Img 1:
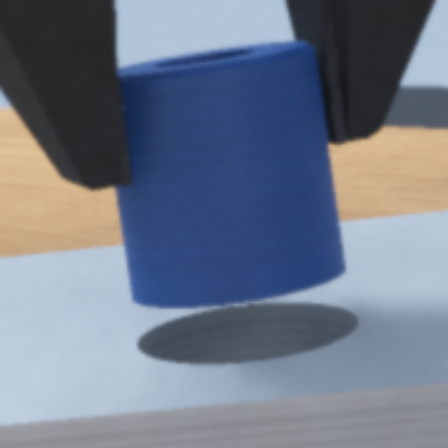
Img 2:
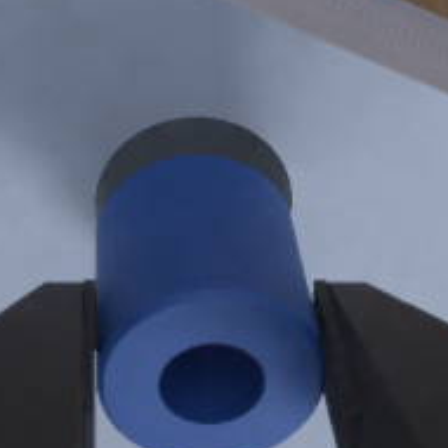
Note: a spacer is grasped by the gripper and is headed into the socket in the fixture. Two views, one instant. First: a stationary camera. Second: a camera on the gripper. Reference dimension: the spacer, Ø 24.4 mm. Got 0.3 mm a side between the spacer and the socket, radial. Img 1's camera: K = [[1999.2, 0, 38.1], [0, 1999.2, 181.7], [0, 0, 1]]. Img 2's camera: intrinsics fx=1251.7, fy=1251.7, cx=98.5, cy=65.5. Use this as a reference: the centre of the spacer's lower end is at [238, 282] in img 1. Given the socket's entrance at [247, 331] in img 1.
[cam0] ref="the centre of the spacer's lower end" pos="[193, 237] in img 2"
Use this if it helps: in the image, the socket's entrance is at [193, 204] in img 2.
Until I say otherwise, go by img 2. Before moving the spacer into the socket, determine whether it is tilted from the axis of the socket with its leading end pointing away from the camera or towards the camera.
Towards
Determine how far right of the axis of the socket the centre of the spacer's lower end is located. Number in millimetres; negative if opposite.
-0.5
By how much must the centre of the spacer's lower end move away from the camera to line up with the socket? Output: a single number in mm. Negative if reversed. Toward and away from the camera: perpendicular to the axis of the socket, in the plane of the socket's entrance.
-1.5
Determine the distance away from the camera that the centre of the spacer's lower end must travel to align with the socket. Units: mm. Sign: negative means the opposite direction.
-1.5
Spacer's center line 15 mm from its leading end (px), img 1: [219, 153]
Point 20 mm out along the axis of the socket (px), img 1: [226, 158]
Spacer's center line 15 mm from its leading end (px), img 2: [203, 317]
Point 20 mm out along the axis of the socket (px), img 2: [205, 297]
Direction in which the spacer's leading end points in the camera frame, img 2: [-0.01, -0.48, 0.88]
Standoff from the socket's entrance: 5.4 mm
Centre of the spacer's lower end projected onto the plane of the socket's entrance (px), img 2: [191, 214]
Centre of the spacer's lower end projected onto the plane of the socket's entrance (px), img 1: [243, 328]
